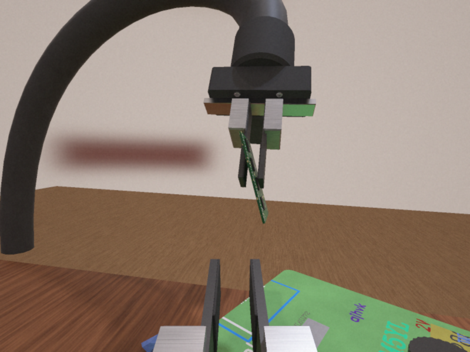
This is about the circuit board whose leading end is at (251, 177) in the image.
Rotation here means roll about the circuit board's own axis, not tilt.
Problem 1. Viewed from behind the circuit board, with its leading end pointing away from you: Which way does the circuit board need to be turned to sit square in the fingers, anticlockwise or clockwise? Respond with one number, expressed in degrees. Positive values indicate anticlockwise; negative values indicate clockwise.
18

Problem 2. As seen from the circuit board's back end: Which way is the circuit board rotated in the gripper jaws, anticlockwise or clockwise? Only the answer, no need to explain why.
clockwise

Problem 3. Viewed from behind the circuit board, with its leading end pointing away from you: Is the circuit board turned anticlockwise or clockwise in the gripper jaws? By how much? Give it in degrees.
18 degrees clockwise
